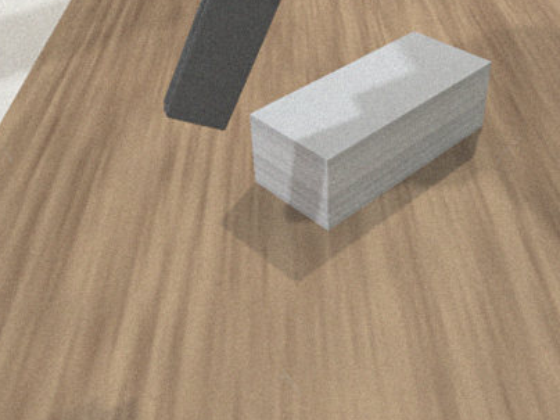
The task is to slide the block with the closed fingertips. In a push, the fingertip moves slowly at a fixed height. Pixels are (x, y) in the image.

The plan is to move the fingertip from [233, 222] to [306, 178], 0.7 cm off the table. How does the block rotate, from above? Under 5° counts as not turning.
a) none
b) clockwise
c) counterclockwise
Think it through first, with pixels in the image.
In the image, it goes mostly right.
The center of mass is at [375, 120]. Projected to the push's height, it's at [375, 136].
The push's line passes through the center of mass.
Pushing right, through the center of mass, slides it with almost no turn.
Answer: a
